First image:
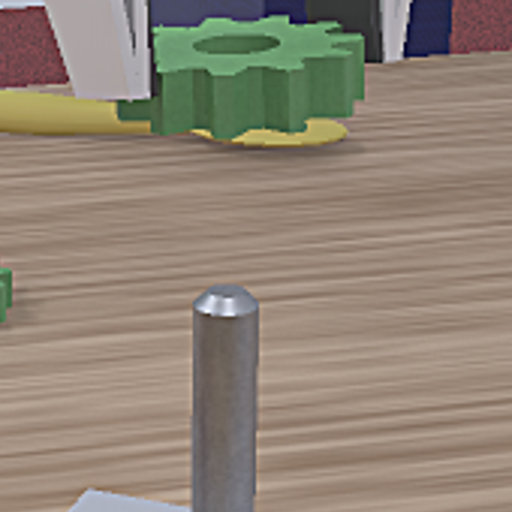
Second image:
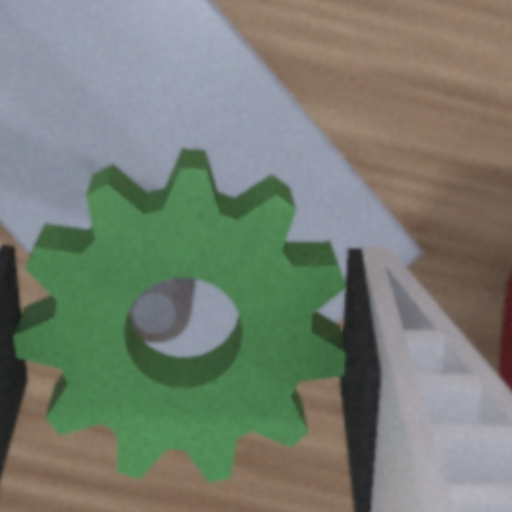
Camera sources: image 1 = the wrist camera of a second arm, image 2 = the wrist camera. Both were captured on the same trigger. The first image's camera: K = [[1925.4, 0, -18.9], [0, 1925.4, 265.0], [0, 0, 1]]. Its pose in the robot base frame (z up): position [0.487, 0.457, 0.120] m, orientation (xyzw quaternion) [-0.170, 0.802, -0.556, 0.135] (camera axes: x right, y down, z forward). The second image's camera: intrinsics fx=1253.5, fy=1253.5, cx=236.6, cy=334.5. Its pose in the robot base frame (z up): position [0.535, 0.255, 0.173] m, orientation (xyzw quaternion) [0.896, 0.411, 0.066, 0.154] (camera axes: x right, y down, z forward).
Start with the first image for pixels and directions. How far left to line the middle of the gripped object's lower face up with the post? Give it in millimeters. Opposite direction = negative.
+1
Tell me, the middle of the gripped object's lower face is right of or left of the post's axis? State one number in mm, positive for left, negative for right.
-1
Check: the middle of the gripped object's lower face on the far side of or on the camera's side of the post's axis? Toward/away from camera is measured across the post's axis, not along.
Camera's side
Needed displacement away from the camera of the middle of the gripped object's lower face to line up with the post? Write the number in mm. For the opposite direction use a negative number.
+12
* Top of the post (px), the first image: (226, 290)
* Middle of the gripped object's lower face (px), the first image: (238, 104)
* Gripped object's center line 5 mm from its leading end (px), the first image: (237, 66)
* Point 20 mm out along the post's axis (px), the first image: (228, 154)
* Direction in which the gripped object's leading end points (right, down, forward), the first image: [0.08, 0.94, 0.33]
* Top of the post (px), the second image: (154, 313)
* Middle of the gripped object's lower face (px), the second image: (184, 305)
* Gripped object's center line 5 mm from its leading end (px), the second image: (183, 322)
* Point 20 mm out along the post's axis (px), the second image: (141, 369)
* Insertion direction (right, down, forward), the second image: [0.01, -0.33, 0.94]
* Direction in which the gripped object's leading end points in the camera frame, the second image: [-0.03, -0.36, 0.93]
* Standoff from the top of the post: 31 mm
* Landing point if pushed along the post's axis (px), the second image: (195, 229)
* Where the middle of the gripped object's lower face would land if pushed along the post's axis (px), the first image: (234, 323)
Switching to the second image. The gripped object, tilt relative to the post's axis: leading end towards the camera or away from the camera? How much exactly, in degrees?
Towards, 1 deg
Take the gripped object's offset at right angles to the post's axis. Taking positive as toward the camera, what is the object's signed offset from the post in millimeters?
+12 mm
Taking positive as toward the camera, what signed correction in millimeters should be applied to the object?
-12 mm
